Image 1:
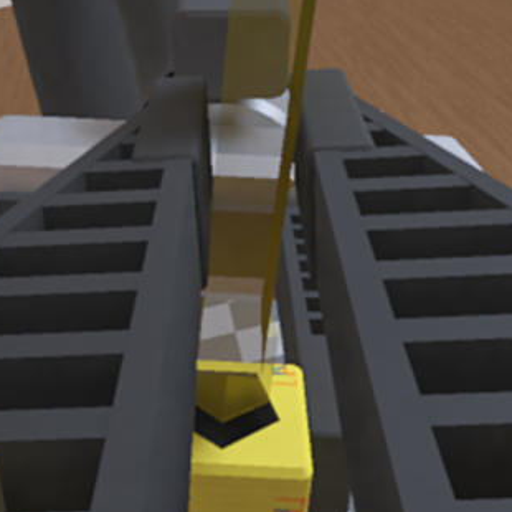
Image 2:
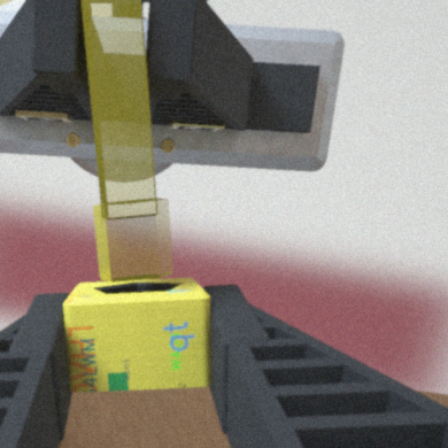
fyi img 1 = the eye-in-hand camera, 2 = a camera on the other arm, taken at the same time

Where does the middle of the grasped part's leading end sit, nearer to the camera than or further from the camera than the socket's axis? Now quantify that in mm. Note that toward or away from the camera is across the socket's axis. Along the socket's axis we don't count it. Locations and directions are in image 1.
Further, 1.5 mm

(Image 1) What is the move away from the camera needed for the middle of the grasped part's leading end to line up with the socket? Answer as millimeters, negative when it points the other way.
-1.5

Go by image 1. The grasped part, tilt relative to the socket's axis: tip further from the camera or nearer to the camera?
Further

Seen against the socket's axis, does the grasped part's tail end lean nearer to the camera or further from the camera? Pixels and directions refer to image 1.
Nearer

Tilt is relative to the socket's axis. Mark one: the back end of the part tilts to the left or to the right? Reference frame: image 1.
right

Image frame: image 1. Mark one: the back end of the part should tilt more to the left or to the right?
left
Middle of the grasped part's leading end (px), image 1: (223, 388)
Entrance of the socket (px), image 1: (222, 403)
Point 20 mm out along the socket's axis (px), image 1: (228, 310)
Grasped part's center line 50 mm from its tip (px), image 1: (253, 133)
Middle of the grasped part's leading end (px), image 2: (136, 277)
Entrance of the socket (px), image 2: (137, 287)
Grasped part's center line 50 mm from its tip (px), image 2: (114, 15)
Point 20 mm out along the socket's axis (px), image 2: (132, 189)
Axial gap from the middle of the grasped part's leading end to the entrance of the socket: 2.2 mm
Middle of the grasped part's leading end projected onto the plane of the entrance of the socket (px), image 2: (137, 288)
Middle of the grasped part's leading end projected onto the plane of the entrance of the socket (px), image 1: (223, 397)
